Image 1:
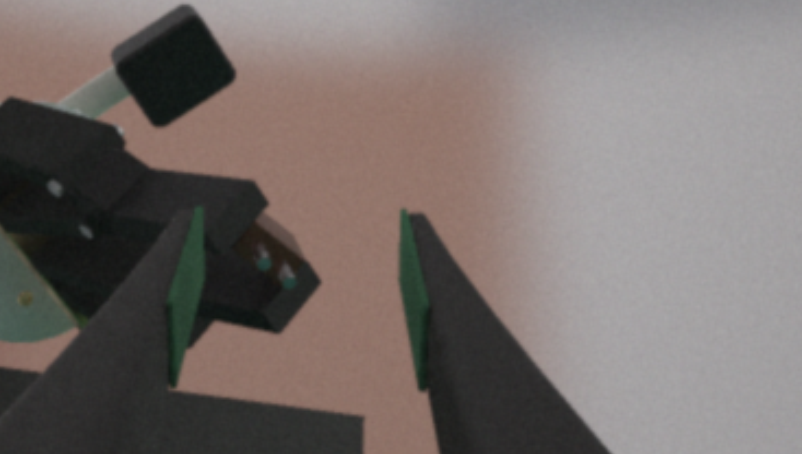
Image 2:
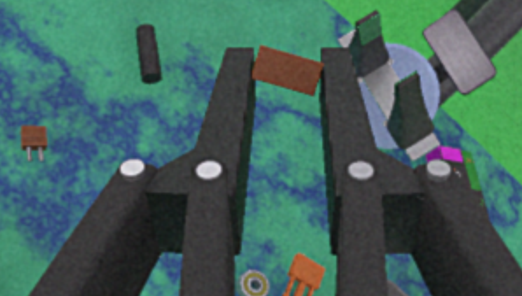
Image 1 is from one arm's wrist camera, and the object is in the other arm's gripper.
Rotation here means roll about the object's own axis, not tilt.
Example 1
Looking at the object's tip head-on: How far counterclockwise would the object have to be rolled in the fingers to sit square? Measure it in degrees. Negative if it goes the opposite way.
-16
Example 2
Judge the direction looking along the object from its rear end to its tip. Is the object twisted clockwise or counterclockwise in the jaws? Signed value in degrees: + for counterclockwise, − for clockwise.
-16
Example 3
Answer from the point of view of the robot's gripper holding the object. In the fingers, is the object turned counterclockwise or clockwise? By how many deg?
clockwise, 16°
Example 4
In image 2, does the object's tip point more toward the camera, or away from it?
away
